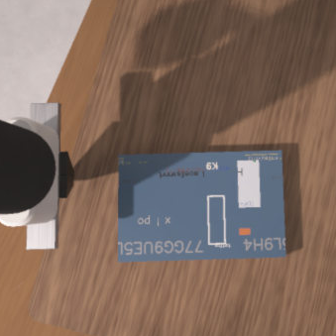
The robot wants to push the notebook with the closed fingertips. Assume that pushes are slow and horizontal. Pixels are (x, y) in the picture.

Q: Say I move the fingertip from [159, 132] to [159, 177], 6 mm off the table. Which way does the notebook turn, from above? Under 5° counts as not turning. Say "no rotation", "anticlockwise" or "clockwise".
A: anticlockwise
